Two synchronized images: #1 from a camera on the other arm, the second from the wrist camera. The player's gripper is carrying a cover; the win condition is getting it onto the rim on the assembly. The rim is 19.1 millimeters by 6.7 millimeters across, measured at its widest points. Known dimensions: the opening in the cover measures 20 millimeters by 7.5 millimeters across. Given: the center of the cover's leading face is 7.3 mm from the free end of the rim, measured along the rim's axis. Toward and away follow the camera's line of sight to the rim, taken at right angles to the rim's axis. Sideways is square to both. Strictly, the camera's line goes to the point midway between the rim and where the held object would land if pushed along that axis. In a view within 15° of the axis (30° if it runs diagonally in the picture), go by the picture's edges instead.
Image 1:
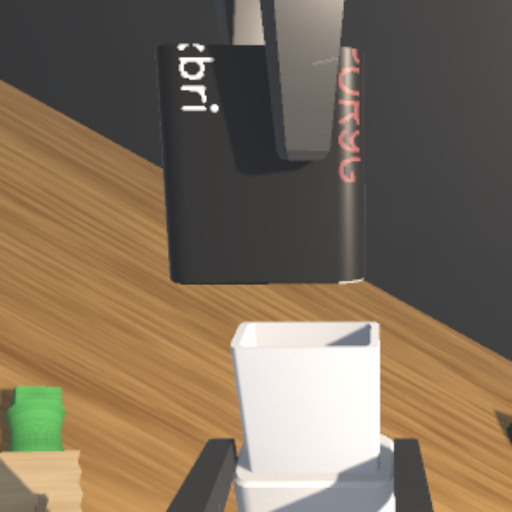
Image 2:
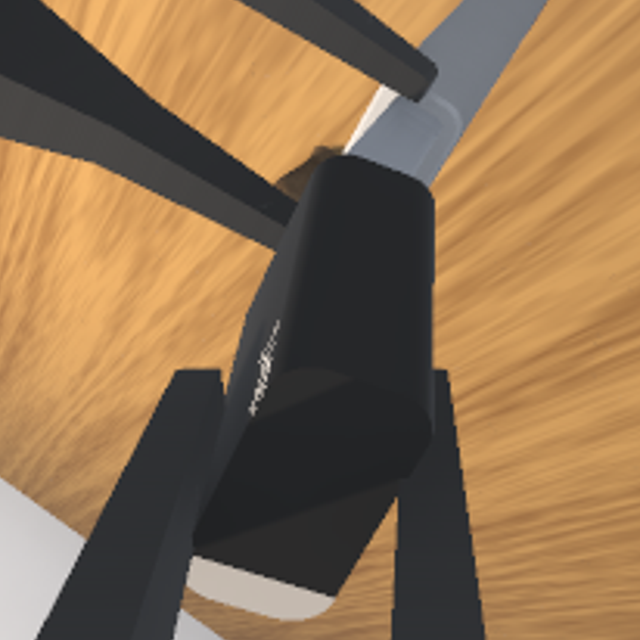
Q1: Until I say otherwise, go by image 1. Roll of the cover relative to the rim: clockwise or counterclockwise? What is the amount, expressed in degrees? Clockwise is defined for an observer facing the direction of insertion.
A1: 3° counterclockwise
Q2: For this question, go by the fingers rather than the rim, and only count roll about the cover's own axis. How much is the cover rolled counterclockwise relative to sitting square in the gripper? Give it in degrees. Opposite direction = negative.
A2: -24
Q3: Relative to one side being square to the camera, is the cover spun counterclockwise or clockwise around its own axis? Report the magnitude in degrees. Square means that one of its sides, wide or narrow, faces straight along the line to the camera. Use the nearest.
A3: 8° clockwise
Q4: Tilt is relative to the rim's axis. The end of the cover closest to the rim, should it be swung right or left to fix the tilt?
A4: It should be swung right.
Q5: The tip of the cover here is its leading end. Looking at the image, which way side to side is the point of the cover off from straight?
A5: Left
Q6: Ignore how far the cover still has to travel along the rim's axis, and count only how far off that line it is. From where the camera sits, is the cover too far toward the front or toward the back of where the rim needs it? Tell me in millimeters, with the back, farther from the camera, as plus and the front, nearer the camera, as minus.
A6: +3 mm
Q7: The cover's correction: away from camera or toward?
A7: Toward the camera.
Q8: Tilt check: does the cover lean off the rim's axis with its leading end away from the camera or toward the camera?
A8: toward
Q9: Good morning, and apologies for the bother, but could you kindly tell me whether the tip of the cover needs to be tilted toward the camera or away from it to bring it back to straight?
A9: Away
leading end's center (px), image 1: (272, 276)
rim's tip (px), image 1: (307, 334)
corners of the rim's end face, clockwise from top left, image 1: (240, 321), (379, 321), (379, 348), (228, 348)
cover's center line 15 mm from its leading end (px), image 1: (268, 159)
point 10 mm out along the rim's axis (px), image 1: (302, 265)
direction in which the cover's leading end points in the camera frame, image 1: [0.00, 0.98, 0.17]
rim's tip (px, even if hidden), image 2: (323, 250)
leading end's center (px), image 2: (337, 265)
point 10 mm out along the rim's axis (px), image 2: (285, 299)
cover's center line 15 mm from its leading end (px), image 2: (319, 379)
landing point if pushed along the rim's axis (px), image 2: (361, 230)
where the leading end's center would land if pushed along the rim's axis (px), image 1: (276, 325)
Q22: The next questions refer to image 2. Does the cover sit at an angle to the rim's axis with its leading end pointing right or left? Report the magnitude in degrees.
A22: 16° left
